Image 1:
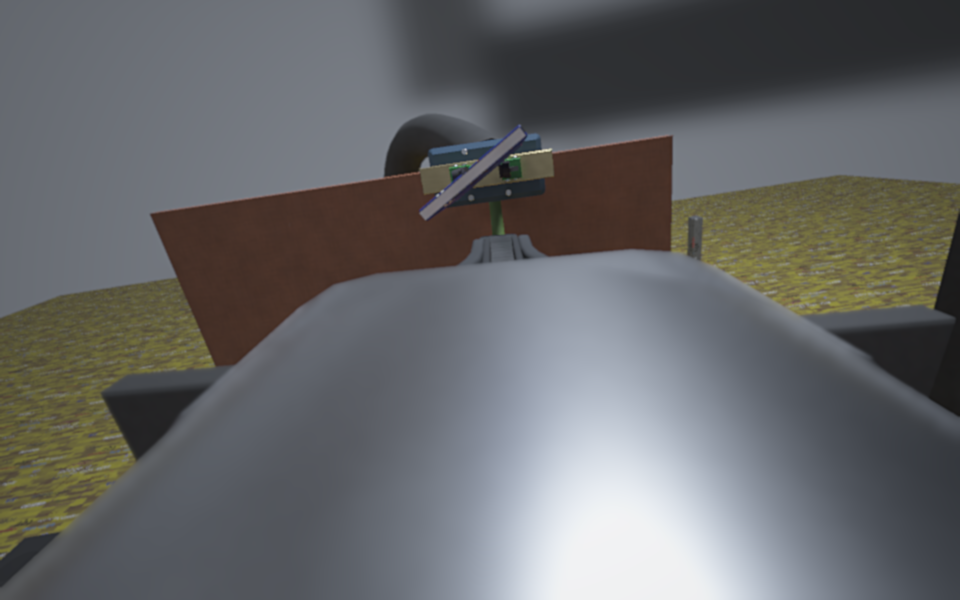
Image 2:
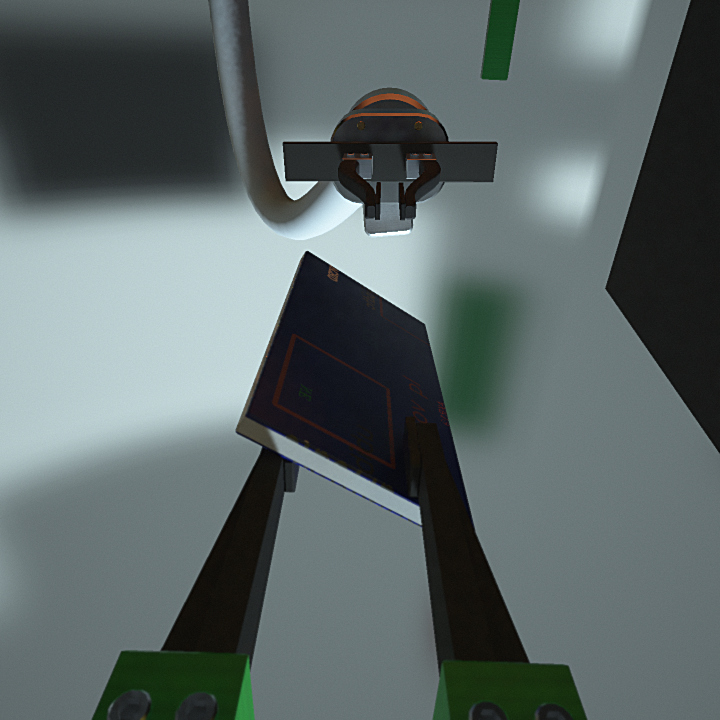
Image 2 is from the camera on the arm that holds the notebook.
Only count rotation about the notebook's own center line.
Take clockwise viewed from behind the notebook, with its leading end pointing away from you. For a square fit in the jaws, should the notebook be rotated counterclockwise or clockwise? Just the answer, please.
counterclockwise
